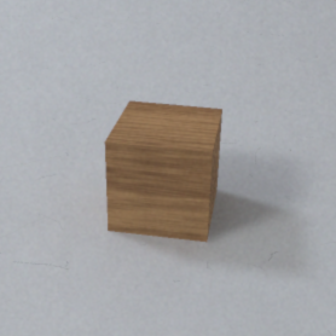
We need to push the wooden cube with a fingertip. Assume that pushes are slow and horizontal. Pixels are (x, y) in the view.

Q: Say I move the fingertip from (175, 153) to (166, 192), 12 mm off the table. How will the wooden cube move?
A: It slides along with almost no turn.
